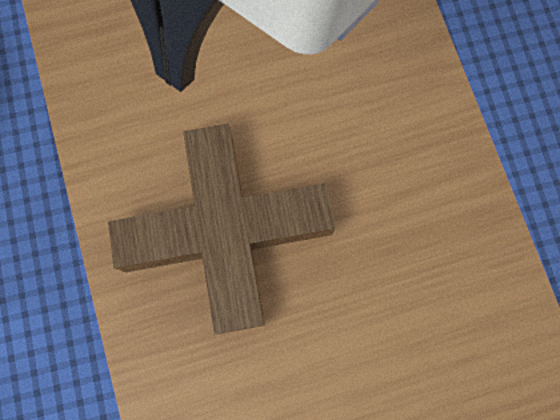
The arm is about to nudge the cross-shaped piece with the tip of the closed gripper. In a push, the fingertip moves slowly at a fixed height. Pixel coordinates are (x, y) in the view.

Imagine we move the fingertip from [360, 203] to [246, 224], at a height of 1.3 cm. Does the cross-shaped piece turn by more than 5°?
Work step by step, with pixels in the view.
In the view, it goes mostly left.
The center of mass is at [224, 228].
The push's line passes through the center of mass.
Pushing left, through the center of mass, slides it with almost no turn.
Answer: No
